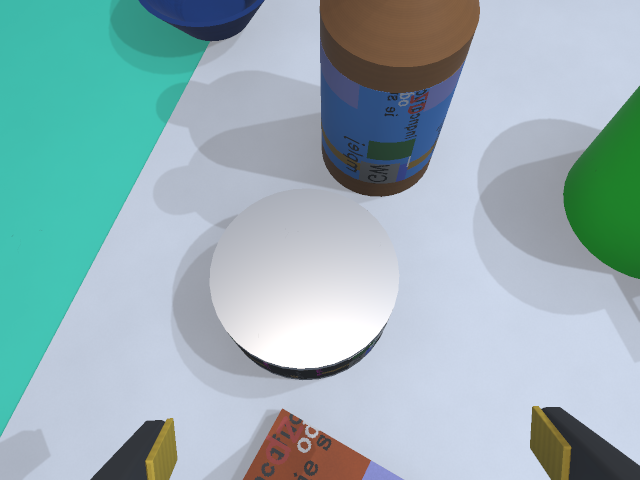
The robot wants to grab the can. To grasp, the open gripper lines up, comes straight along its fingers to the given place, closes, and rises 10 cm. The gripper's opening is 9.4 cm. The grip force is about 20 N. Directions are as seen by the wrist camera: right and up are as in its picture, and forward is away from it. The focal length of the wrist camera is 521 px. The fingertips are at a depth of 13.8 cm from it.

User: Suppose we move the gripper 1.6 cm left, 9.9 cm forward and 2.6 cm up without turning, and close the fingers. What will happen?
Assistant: It's held firmly, and lifts cleanly.
